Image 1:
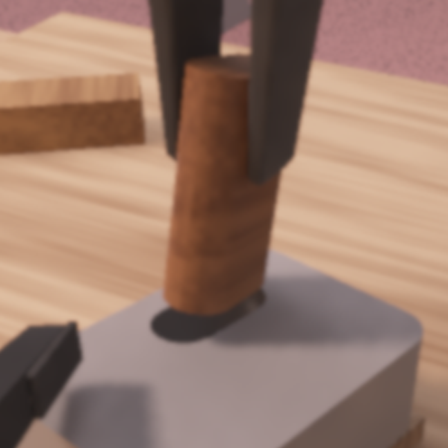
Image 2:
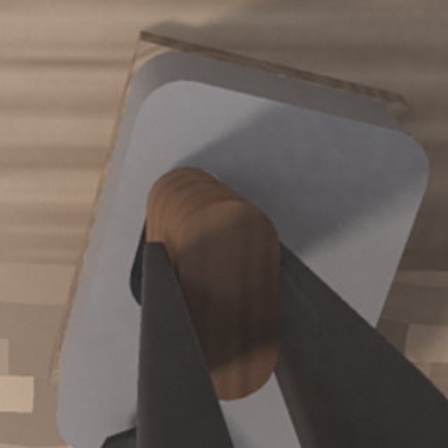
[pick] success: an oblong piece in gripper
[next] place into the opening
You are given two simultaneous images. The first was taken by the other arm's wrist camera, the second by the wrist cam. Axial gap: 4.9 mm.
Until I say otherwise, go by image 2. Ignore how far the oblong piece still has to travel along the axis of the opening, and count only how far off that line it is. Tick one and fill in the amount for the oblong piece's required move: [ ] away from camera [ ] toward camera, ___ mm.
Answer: Away from camera, 0.8 mm
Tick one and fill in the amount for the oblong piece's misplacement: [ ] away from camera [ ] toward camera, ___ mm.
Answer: Toward camera, 0.8 mm
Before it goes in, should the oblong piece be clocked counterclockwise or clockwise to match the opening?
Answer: clockwise
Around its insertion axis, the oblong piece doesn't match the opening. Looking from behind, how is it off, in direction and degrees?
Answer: Counter-clockwise by 14°
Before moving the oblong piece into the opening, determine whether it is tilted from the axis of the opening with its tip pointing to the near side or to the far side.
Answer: far side
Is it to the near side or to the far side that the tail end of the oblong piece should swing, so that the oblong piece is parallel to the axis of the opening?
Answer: far side
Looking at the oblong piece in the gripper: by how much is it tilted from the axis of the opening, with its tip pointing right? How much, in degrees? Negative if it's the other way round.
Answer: -5
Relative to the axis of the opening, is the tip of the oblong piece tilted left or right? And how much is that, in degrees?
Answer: left, 5°
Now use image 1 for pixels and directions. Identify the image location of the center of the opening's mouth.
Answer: (209, 309)
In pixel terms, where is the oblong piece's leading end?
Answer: (215, 288)
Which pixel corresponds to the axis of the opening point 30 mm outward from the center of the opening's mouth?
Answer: (207, 173)
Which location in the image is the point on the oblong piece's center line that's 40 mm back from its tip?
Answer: (242, 87)
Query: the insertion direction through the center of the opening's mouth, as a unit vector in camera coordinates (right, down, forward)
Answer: [-0.07, 0.82, 0.57]
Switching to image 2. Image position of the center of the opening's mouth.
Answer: (179, 243)
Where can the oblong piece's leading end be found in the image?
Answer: (186, 247)
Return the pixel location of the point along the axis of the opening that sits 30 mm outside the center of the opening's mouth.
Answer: (194, 311)
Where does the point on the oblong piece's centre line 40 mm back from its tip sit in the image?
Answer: (224, 296)
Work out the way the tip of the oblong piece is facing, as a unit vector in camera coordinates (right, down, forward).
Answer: [-0.03, -0.19, 0.98]
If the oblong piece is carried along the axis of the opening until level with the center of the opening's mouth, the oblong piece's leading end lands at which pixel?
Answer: (183, 238)
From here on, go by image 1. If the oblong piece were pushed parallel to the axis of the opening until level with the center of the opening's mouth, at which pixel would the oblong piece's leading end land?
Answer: (215, 308)
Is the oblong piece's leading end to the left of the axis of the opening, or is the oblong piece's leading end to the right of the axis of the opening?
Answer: right
